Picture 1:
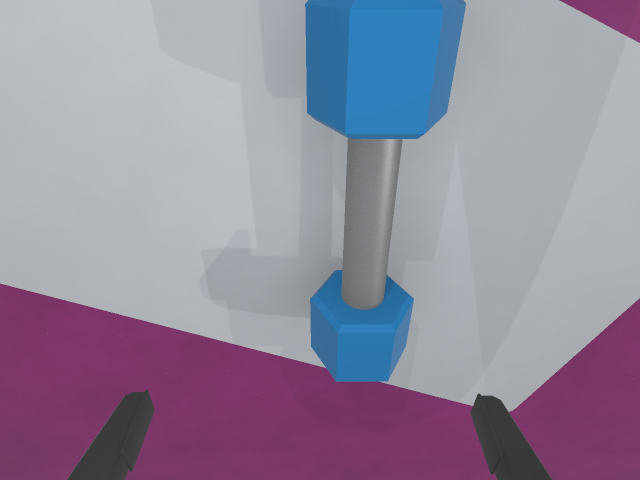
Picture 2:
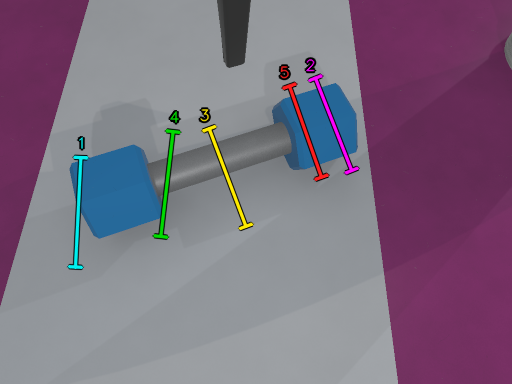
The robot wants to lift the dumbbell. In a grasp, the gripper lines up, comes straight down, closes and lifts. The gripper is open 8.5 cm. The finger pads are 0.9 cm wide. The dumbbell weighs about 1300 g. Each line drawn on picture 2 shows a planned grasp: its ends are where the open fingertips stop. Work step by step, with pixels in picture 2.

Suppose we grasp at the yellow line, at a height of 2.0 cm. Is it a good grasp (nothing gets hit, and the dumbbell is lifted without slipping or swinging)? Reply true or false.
Open fingertips: (209, 128) and (245, 226)
Way in: clear.
The fingers overlap it by 1.8 cm from their tips.
Width at the pads: 2.4 cm
Once gripped, the pads press on it head-on.
Weight: about 1300 g
Center of mass: (220, 158), 0.1 cm horizontally from the middle of where it's gripped
The pads can hold that.
Answer: true
